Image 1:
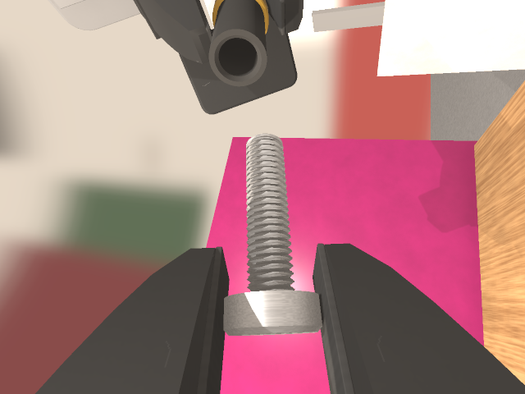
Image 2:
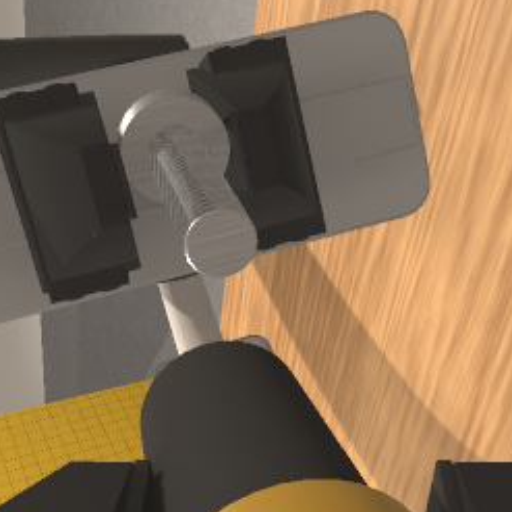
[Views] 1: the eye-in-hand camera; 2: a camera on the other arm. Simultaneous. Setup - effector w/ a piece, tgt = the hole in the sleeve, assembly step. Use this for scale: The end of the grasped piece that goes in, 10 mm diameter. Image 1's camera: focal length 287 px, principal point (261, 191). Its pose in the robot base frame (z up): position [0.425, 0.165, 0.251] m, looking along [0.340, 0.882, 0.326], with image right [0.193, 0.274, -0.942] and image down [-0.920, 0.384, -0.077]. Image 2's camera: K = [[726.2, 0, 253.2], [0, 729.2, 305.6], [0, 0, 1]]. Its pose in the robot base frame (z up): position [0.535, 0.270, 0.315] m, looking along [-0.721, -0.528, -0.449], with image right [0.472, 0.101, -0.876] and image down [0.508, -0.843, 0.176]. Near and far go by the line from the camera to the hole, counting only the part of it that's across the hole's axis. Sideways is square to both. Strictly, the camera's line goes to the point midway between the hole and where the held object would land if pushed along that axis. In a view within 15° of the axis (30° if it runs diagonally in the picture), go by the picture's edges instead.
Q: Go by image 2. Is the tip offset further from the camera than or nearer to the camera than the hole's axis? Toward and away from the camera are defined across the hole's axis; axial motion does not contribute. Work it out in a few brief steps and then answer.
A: Tip at (222, 245), hole at (223, 418)
Gap along the axis ≈ 24.6 mm
Pushed straight in, it lands at (265, 303)
Its miss has a component of 81.5 px nearer to the camera
Scale that way ≈ 9.18 px/mm
Offset = 81.5 / 9.18 = 8.9 mm
So: nearer
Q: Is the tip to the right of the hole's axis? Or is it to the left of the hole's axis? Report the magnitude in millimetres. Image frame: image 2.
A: 9.0 mm right
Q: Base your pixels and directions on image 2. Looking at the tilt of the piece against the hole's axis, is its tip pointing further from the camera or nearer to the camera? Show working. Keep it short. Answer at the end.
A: Tip at (222, 245)
30 mm back along its center line: (183, 168)
If it were straight, that would be at (190, 204)
The difference has a component of 36.0 px nearer to the camera
At about 6.07 px/mm, that's 36.0 / 6.07 = 5.9 mm
Its back end leans asin(5.9 / 30) = 11° that way, so its tip points further from the camera
So: further
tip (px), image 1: (264, 144)
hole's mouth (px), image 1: (238, 59)
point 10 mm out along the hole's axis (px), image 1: (236, 78)
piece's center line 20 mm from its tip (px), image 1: (267, 214)
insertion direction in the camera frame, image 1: [-0.02, -0.77, 0.63]
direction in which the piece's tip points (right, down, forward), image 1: [-0.03, -0.89, 0.46]
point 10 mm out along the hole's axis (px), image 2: (208, 379)
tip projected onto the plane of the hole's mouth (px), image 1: (262, 92)
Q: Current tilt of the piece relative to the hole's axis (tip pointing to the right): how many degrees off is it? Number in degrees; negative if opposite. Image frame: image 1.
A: -1
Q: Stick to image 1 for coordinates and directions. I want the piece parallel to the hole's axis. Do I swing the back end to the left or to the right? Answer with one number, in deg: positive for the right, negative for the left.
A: -1
